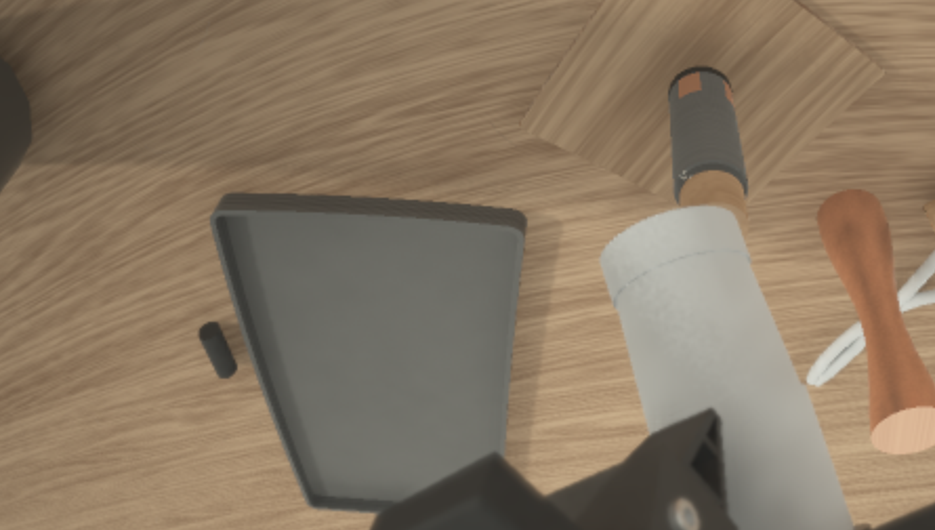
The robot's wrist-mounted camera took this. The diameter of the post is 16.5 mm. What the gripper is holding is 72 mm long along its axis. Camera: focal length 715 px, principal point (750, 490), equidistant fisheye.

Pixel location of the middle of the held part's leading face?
(668, 240)
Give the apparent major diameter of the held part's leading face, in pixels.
142
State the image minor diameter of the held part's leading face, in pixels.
53
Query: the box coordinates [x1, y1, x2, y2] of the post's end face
[690, 214, 741, 252]
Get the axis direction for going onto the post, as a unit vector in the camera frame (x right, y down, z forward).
[-0.10, -0.87, 0.48]
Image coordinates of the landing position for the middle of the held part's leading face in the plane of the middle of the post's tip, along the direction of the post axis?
(664, 154)
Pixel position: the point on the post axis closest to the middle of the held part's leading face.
(726, 323)
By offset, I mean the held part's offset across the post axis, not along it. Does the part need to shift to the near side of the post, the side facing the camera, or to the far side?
far
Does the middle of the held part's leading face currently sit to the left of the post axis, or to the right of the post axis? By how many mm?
10.3 mm left
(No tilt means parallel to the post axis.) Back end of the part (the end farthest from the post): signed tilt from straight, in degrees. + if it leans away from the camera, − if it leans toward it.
26.6°
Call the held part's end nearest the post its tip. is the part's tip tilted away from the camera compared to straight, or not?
no
